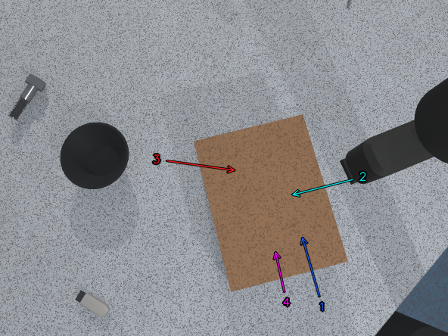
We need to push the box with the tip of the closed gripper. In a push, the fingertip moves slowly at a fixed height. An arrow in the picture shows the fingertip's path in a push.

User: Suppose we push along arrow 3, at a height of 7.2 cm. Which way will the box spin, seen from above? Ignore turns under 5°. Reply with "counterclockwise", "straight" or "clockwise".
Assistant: clockwise
